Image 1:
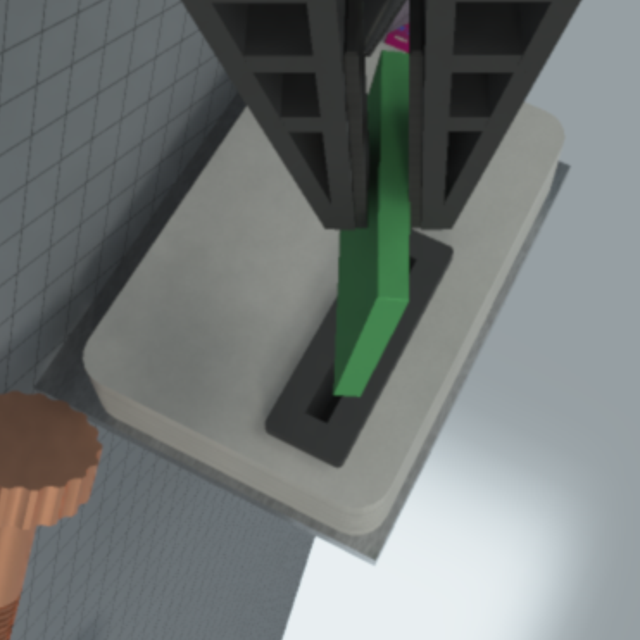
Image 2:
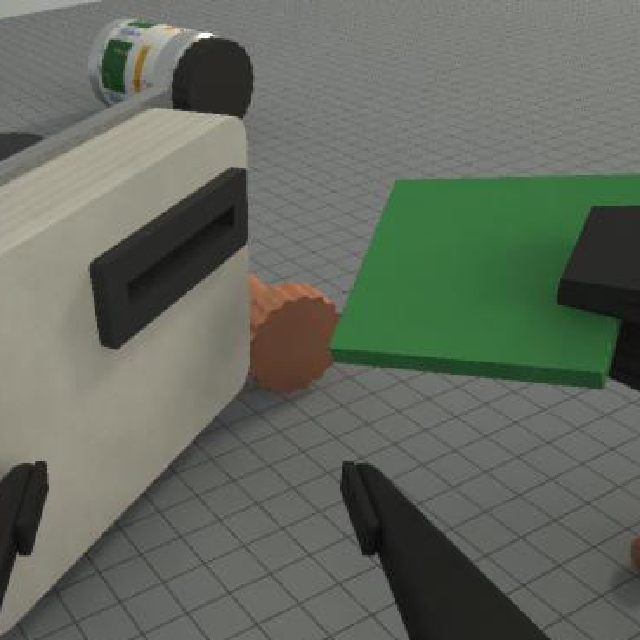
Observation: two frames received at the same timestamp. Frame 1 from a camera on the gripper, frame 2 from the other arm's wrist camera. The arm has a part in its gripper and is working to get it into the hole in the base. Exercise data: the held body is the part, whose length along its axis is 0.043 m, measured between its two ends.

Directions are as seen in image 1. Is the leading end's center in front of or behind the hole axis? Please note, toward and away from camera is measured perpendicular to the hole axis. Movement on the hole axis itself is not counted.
In front
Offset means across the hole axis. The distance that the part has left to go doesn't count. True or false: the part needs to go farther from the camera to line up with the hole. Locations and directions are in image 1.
True
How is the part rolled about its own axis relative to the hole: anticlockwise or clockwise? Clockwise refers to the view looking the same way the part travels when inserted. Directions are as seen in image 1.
Anticlockwise
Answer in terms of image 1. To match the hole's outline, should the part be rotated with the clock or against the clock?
with
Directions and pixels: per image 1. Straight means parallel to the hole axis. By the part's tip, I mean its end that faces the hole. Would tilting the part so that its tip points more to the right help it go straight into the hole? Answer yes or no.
yes
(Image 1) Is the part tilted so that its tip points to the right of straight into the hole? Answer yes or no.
no
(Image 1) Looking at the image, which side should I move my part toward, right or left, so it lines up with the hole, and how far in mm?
Right, 2.7 mm
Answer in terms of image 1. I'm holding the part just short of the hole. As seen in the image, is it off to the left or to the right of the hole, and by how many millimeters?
To the left, 2.7 mm
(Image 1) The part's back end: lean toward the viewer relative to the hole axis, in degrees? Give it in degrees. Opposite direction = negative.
4
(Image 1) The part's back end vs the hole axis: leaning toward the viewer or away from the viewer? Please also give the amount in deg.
4° toward
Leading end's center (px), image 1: (350, 285)
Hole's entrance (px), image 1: (363, 333)
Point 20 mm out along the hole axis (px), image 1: (364, 289)
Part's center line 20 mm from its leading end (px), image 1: (368, 237)
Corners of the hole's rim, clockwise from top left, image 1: (396, 249), (417, 259), (327, 423), (304, 412)
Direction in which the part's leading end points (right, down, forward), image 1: [-0.17, 0.43, 0.89]
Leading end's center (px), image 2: (365, 268)
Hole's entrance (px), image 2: (185, 253)
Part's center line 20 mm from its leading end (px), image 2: (477, 272)
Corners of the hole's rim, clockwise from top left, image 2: (126, 284), (233, 204), (234, 227), (129, 308)
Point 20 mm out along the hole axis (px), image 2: (277, 271)
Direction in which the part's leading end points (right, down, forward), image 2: [-0.83, -0.16, 0.54]
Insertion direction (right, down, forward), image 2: [-0.85, -0.28, 0.45]
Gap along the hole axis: 34.4 mm
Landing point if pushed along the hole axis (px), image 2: (203, 237)
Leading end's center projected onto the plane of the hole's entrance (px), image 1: (348, 363)
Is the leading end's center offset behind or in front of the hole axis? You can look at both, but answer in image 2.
Behind
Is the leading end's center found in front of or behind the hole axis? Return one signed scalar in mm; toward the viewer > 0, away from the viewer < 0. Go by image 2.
-6.0
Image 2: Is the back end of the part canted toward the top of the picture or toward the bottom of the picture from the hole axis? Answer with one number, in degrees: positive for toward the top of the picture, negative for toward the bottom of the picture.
8
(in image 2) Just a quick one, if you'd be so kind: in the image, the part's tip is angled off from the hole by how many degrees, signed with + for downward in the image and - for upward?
+8°
